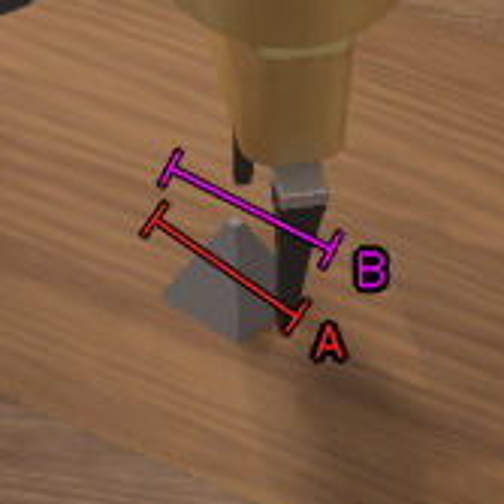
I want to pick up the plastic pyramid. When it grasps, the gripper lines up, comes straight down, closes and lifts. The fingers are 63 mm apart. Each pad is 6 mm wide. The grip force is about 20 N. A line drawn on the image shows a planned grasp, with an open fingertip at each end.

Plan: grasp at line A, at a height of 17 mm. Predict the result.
It's held firmly, and lifts cleanly.
